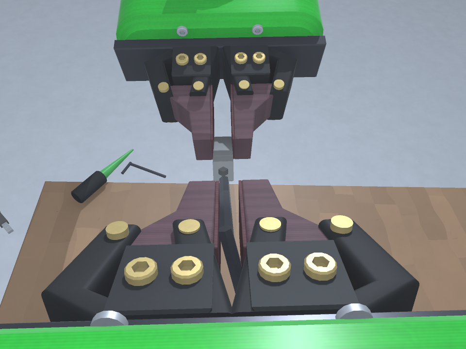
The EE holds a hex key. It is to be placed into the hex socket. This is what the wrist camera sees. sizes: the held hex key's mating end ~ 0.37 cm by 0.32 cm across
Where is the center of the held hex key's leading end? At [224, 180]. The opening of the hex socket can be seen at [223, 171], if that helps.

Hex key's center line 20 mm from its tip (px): [224, 198]
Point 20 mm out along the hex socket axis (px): [223, 196]
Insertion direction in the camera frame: [-0.03, -0.43, 0.90]
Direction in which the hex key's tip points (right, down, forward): [-0.04, -0.27, 0.96]
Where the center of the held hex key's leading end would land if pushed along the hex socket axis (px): [223, 166]
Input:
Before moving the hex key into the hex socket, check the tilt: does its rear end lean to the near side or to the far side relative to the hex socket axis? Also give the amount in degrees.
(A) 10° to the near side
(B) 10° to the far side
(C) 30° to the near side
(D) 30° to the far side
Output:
A
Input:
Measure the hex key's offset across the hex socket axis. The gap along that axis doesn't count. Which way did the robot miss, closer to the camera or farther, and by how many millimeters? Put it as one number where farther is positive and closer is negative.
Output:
-1.9 mm
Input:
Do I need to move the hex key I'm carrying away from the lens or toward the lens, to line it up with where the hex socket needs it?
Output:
I need to move it away from the lens.
